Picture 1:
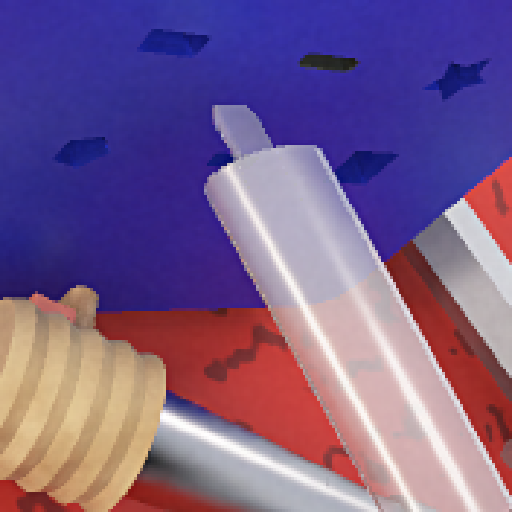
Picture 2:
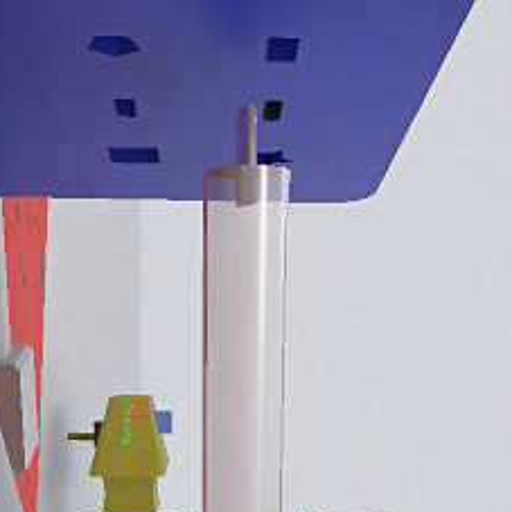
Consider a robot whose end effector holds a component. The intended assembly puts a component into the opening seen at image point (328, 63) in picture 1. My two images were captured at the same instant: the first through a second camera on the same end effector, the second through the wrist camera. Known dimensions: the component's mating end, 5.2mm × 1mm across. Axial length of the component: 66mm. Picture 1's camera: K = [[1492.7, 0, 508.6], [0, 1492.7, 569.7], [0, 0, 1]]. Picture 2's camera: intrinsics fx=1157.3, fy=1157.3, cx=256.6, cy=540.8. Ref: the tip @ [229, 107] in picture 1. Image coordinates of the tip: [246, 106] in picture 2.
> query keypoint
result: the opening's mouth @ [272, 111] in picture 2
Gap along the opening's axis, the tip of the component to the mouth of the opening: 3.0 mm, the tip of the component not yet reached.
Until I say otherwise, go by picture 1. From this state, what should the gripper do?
Swing the component's tail end 7.7 degrees to the left and 7.9 degrees toward the viewer, pivoting on its tip. Turn it 11.4 degrees anticlockwise, as seen from its tail end. Move the component 9 mm to the right and 5 mm away from the viewer. Then slide it straight in.
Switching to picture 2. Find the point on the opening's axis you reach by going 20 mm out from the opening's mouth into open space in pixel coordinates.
[270, 306]
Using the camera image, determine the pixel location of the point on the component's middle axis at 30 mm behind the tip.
[242, 423]
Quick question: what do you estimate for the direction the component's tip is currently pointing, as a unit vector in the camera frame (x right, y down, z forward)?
[0.01, -0.98, -0.21]
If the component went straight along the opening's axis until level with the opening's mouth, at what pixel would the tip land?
[246, 74]
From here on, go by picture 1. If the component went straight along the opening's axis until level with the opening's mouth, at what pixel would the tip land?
[216, 73]
